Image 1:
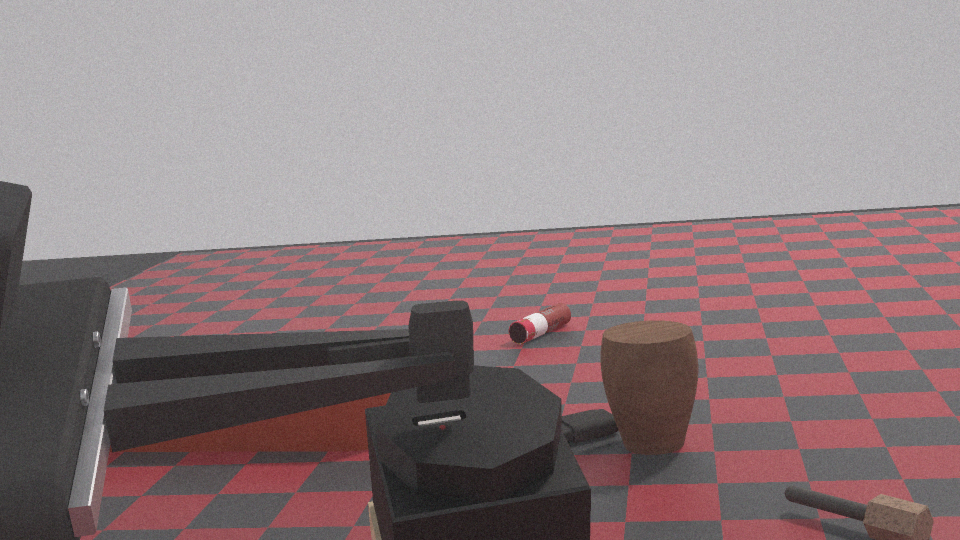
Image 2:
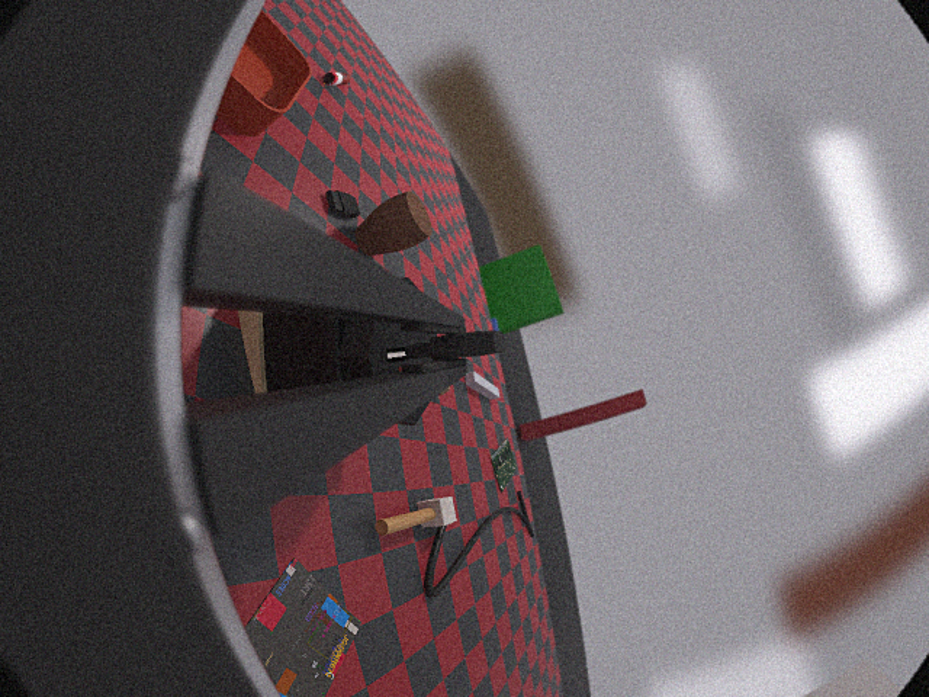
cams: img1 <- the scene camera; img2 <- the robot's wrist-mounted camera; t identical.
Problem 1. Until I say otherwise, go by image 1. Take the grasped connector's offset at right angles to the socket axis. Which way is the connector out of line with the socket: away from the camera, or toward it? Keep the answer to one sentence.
It is out of line away from the camera.
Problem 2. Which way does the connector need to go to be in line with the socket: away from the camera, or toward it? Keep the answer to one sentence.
It needs to go toward the camera.
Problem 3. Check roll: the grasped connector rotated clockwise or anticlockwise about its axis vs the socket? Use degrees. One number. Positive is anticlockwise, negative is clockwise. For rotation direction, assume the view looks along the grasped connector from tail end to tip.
-2
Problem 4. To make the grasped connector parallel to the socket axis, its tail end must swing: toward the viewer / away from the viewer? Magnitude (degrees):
Toward, 5°
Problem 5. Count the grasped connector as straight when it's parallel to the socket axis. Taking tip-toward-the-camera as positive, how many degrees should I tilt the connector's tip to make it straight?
-5 degrees
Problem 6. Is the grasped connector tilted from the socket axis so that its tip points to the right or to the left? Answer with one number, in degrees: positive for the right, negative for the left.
-1
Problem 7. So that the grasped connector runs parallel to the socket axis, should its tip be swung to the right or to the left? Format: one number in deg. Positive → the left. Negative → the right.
-1
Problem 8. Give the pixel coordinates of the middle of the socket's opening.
(439, 418)
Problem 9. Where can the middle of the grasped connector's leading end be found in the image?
(443, 397)
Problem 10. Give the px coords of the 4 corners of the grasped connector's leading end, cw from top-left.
(415, 396), (468, 390), (471, 398), (417, 403)
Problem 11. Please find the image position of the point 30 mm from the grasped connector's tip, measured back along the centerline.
(440, 313)
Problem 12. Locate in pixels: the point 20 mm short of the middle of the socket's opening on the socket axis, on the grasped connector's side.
(436, 366)
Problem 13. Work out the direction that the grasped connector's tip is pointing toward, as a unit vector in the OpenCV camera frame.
[0.02, 0.93, 0.38]
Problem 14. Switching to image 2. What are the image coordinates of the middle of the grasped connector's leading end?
(417, 351)
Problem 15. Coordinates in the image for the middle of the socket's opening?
(398, 354)
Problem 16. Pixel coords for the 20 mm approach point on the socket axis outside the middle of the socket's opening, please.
(446, 353)
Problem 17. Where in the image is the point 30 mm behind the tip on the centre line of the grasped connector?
(492, 342)
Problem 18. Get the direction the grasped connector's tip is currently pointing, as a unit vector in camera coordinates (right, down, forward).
[-0.95, 0.11, 0.29]
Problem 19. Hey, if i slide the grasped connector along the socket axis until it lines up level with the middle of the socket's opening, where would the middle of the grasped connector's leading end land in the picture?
(400, 351)
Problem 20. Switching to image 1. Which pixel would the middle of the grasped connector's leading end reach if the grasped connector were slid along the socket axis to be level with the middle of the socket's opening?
(444, 415)
